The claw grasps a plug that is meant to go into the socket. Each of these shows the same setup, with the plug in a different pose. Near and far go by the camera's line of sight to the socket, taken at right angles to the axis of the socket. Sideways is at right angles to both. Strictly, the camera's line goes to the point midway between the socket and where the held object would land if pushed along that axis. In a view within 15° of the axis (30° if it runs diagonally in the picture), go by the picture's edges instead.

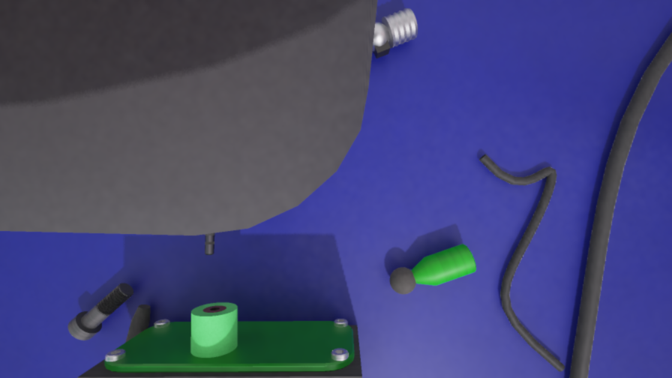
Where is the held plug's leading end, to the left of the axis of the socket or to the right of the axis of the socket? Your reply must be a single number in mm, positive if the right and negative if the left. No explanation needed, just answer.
-2.1
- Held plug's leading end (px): [209, 254]
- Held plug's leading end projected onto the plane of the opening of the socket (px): [209, 309]
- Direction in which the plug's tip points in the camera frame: [-0.02, 1.00, -0.03]

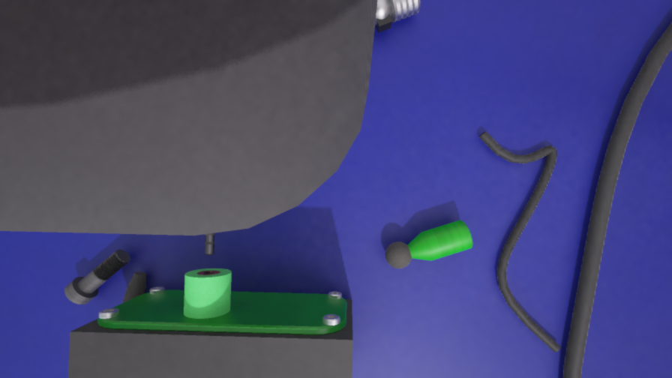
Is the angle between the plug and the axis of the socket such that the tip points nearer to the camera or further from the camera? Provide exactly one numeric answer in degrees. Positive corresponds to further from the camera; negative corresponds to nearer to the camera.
0
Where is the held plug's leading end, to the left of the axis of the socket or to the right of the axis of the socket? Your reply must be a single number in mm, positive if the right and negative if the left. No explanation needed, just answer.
0.0
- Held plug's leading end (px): [209, 254]
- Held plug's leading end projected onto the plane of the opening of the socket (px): [208, 272]
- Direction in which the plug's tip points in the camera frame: [-0.02, 1.00, -0.03]

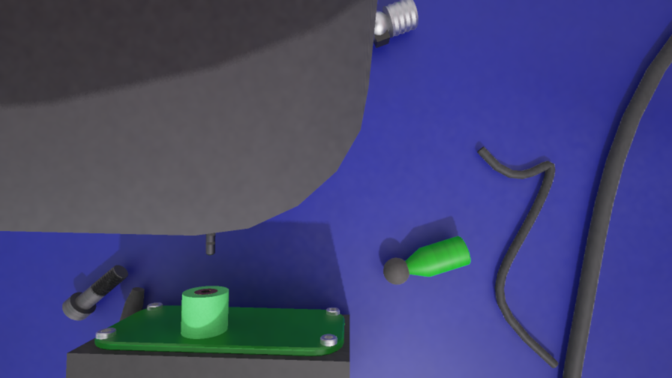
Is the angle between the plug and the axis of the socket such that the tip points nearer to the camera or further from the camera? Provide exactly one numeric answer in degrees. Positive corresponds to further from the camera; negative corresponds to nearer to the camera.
2
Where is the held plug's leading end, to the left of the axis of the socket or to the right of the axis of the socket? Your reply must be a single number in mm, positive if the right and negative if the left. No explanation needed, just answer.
1.2
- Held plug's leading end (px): [210, 254]
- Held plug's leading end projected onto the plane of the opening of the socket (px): [209, 290]
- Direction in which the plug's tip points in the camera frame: [-0.02, 1.00, 0.02]

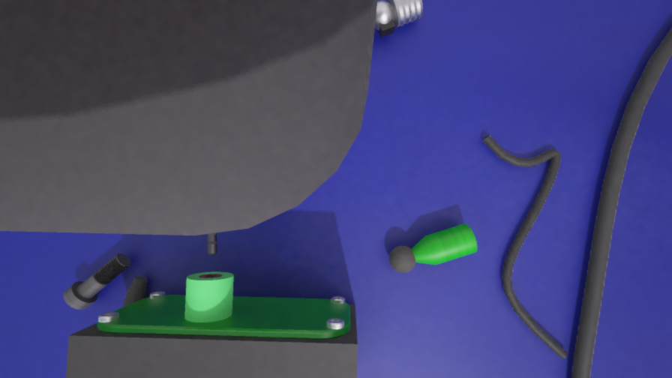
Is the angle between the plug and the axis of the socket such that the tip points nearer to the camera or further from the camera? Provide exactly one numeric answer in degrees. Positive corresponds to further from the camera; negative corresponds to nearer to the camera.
-1
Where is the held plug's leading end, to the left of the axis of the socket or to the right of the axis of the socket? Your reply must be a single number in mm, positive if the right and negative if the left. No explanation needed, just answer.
0.3
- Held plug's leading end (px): [212, 254]
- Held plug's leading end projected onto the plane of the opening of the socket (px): [211, 275]
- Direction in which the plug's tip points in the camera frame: [0.05, 1.00, -0.06]

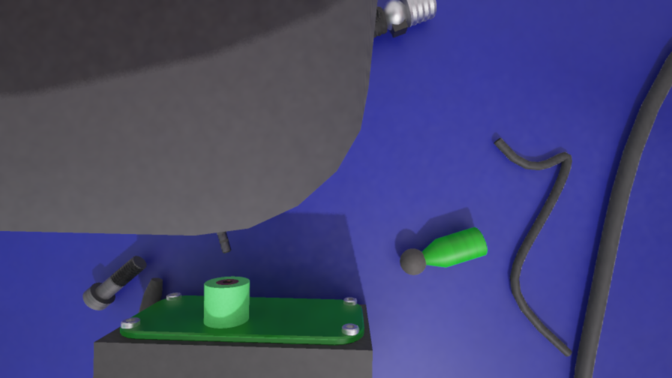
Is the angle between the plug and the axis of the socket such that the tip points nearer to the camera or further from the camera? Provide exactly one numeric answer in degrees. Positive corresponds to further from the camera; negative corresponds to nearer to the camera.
-7
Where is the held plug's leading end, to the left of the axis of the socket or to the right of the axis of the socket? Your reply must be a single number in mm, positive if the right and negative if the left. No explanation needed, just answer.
-0.3
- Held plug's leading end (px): [227, 252]
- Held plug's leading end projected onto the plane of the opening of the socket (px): [226, 282]
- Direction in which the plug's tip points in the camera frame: [0.28, 0.96, -0.02]

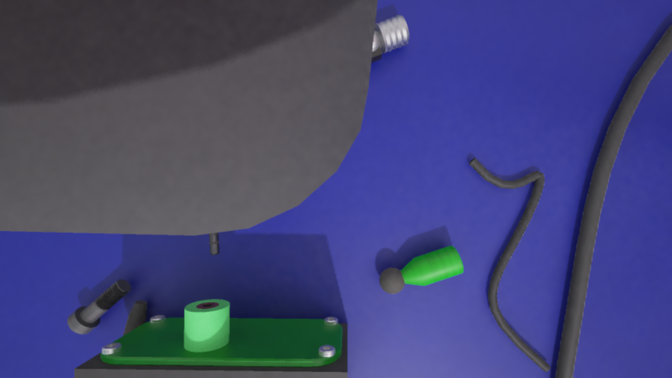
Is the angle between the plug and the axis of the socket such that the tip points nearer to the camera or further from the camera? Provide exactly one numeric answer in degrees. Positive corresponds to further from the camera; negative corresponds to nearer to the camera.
-2
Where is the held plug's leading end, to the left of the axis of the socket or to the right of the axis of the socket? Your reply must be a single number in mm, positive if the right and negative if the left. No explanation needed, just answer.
2.4
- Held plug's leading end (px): [215, 254]
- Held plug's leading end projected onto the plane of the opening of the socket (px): [214, 309]
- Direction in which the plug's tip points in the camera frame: [0.08, 1.00, -0.03]

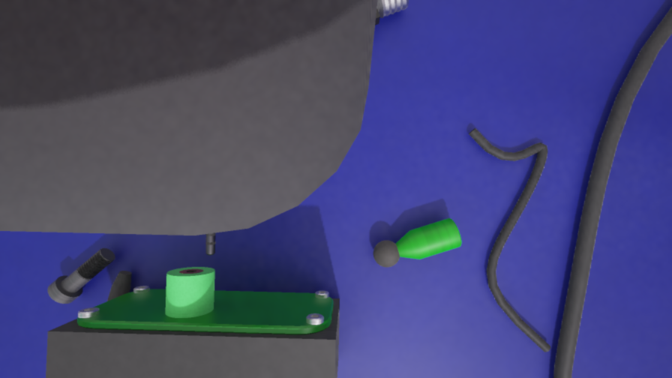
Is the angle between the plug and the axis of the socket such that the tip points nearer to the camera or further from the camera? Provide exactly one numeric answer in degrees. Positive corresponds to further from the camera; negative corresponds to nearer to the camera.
4
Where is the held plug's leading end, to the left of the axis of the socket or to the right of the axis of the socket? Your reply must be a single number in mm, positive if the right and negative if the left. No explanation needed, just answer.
6.7
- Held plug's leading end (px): [210, 254]
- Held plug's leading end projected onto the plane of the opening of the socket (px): [210, 269]
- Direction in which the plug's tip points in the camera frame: [-0.03, 1.00, 0.04]

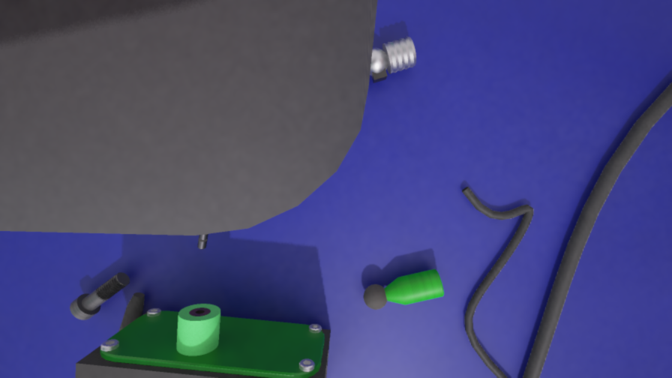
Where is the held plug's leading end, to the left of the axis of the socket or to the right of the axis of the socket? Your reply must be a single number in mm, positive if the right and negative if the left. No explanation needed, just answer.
-0.9
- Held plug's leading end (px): [201, 247]
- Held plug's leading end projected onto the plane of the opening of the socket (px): [197, 314]
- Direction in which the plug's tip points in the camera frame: [-0.29, 0.88, 0.38]
